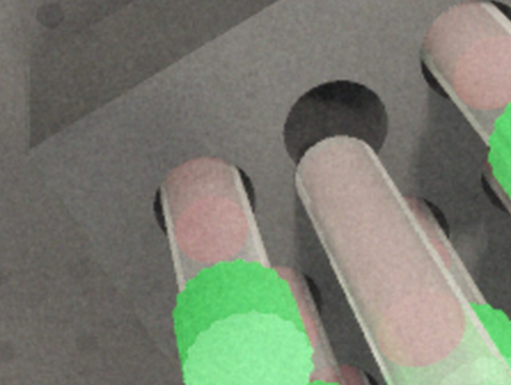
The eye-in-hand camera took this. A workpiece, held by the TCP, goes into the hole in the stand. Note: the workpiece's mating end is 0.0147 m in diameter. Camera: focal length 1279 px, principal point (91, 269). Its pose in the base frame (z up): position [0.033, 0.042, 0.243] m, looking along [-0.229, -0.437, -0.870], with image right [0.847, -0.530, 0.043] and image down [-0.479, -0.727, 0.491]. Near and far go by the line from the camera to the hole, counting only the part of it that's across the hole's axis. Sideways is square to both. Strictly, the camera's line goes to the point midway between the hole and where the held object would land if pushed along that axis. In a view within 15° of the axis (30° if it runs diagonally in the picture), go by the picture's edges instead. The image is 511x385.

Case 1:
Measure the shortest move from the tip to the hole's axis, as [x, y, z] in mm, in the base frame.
[3.6, 7.1, 0.0]
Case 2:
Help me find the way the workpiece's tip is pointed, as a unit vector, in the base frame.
[-0.02, 0.02, -1.00]
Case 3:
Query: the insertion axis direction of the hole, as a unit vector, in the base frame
[0.00, 0.00, -1.00]
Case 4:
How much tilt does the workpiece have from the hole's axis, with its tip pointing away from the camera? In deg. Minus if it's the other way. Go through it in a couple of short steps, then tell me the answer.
If it were straight, the workpiece would be seen about 28° from end-on
It's seen about 29° from end-on
Its rear end leans 29 - 28 = 1° away from the camera, so its tip points towards the camera
Answer: -1
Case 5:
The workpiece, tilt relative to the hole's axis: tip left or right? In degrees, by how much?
1° left
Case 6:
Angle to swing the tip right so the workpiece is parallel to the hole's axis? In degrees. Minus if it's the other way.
1
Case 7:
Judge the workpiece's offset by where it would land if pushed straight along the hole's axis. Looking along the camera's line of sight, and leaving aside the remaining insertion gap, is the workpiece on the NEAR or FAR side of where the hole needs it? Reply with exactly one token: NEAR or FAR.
FAR
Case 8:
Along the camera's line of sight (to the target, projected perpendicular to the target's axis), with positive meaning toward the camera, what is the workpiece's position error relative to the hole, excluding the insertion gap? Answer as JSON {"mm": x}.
{"mm": -7.3}
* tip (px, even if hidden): (336, 172)
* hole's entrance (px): (335, 129)
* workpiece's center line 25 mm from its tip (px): (373, 241)
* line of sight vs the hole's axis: 27°
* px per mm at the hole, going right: 6.0
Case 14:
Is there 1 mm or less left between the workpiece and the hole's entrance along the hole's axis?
yes
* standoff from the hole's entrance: 0.3 mm
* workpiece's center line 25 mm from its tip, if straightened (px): (369, 240)
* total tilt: 1°
